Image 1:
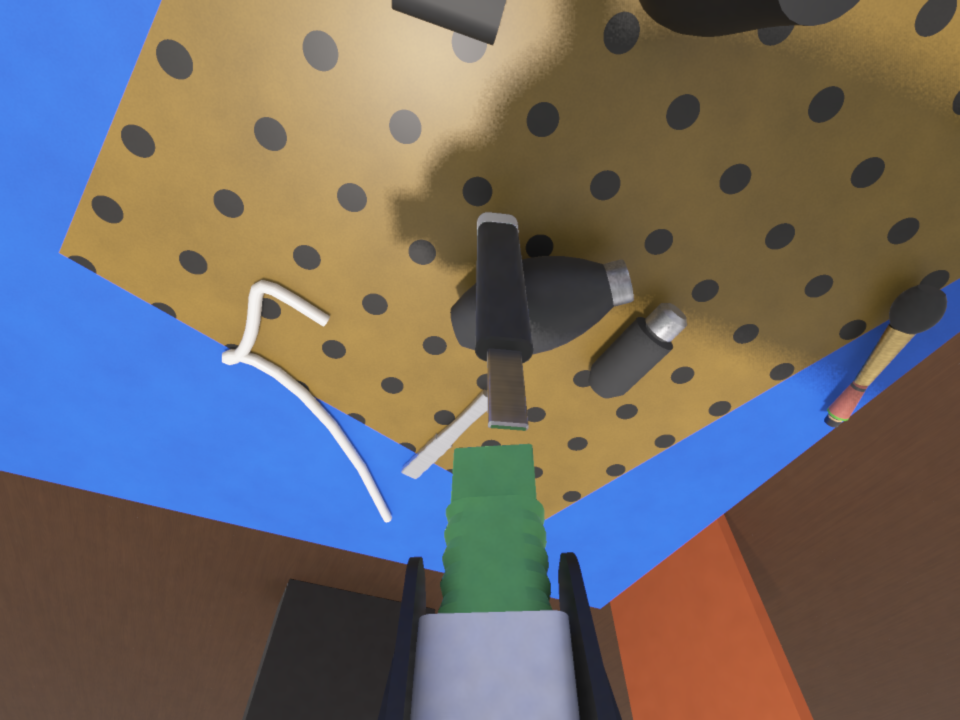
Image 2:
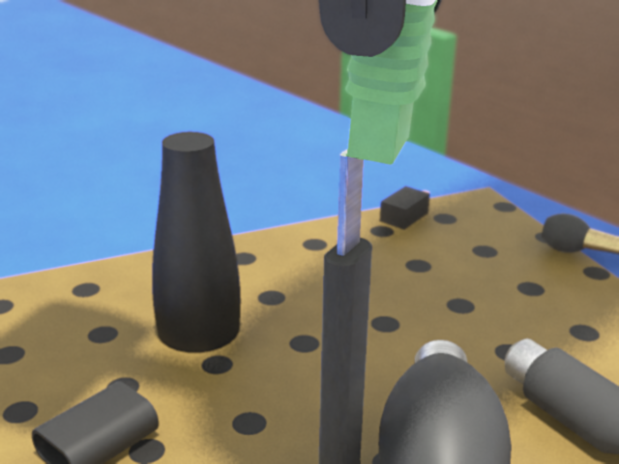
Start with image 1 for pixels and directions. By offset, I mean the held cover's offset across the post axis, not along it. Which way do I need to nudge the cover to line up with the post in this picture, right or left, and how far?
Right, 3.5 mm
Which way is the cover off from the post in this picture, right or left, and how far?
Left, 3.5 mm
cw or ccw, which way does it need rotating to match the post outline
cw
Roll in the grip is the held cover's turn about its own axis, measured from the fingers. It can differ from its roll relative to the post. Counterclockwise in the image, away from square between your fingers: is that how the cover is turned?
Yes
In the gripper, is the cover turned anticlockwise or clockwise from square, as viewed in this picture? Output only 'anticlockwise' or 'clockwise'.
anticlockwise
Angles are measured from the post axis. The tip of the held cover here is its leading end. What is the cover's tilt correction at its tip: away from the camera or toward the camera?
The tip needs 3.7° away from the camera.
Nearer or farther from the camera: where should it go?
nearer
